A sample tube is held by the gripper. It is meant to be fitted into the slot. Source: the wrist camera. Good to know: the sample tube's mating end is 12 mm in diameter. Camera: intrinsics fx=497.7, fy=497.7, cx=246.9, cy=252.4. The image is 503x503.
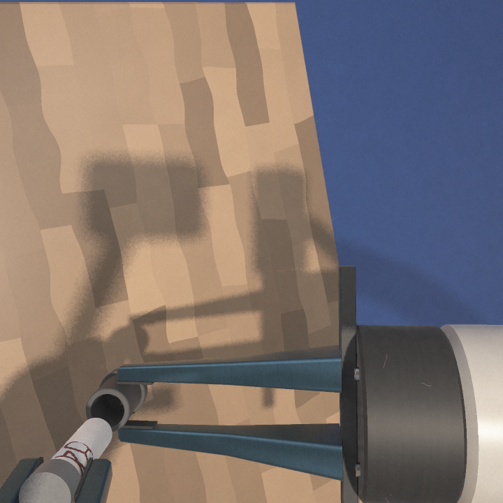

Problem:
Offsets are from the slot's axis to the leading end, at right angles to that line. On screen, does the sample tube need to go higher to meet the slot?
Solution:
Yes
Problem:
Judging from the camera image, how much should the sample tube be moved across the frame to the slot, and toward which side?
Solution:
1.2 mm toward the right
